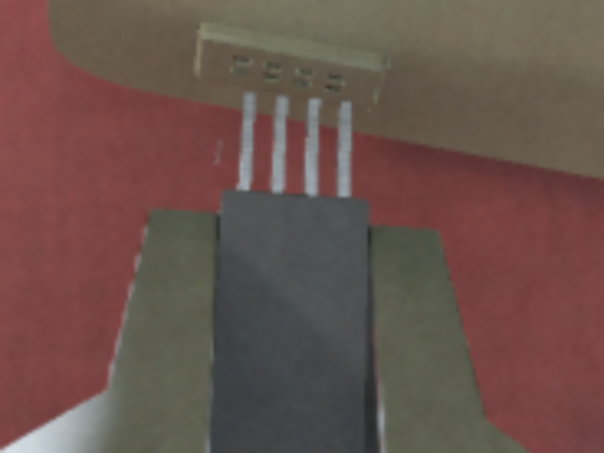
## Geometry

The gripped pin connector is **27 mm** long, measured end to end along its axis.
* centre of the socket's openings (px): (287, 75)
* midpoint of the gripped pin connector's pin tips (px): (296, 103)
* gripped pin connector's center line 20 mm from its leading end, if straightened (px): (255, 362)
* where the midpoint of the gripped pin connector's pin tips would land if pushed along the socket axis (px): (301, 78)
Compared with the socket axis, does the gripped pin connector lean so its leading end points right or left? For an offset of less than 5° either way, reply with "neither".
left
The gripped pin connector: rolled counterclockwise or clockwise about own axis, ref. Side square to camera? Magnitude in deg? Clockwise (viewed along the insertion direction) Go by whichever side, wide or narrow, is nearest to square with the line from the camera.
clockwise, 4°
